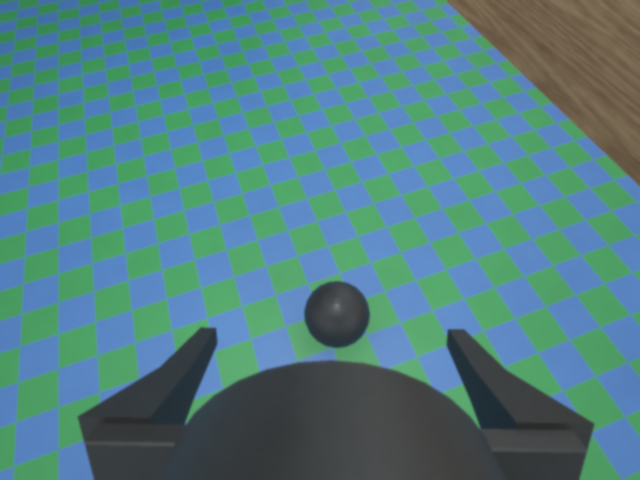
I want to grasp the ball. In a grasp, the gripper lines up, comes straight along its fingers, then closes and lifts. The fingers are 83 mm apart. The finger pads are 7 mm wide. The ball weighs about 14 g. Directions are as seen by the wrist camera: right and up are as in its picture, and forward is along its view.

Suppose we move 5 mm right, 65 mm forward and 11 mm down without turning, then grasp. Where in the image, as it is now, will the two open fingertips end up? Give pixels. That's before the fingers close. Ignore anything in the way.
(259, 324) and (416, 325)

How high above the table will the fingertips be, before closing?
18 mm

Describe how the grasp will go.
It's held firmly, and lifts cleanly.

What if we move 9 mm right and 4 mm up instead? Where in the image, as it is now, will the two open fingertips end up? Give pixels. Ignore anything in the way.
(242, 324) and (473, 326)

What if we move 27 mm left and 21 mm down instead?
(143, 391) and (372, 394)

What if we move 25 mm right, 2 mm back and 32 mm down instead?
(284, 426) and (519, 429)

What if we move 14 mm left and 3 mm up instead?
(179, 326) and (408, 327)

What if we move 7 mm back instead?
(211, 339) and (453, 341)

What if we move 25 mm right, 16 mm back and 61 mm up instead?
(280, 158) and (542, 156)

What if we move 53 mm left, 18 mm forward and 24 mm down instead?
(101, 381) and (302, 383)
